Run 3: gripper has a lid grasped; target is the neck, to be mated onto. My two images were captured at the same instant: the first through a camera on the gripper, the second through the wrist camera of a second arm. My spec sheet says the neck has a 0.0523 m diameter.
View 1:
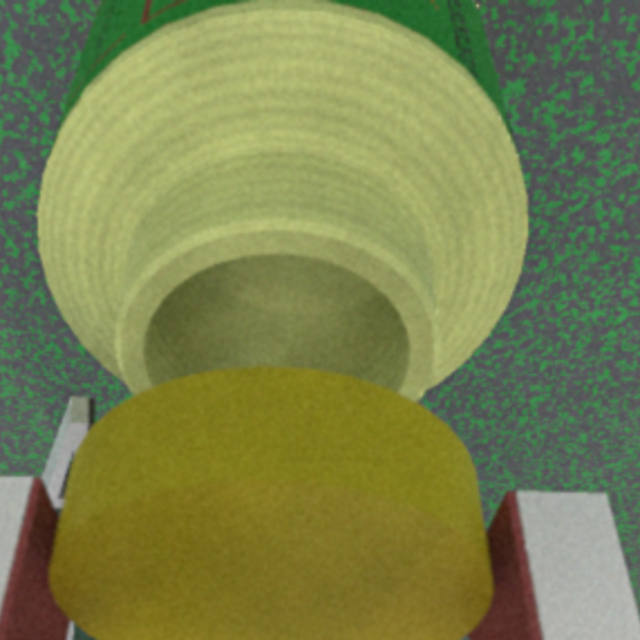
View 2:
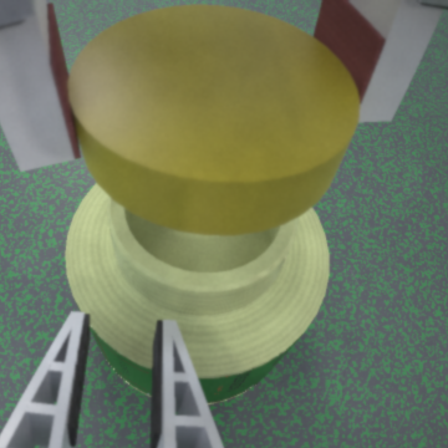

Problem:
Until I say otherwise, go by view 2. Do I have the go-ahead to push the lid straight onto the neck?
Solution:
Yes. It's lined up and straight, so push it straight on.
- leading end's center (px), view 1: [271, 508]
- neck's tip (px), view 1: [275, 366]
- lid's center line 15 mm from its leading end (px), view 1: [268, 603]
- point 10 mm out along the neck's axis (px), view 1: [274, 413]
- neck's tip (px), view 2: [203, 201]
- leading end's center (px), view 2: [211, 127]
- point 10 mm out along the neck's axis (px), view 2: [206, 178]
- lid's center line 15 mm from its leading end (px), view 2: [216, 73]
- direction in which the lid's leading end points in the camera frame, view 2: [0.03, 0.40, 0.92]
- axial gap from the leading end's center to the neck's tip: 27.7 mm
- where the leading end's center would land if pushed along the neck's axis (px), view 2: [203, 201]
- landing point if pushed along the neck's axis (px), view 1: [275, 366]
